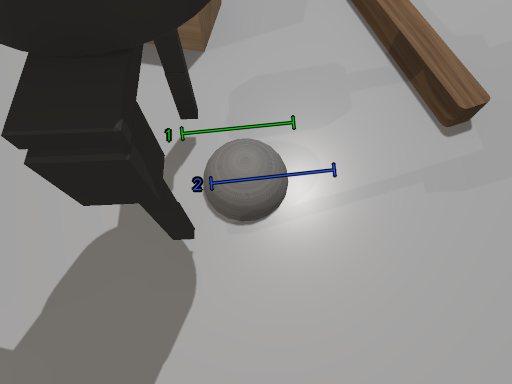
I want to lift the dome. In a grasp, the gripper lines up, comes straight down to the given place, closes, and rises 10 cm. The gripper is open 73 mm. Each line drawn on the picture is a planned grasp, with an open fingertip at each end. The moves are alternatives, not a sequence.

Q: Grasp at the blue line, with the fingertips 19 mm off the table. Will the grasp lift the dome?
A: No

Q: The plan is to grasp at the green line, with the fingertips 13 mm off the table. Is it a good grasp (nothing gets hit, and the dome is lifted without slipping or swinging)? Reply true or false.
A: false
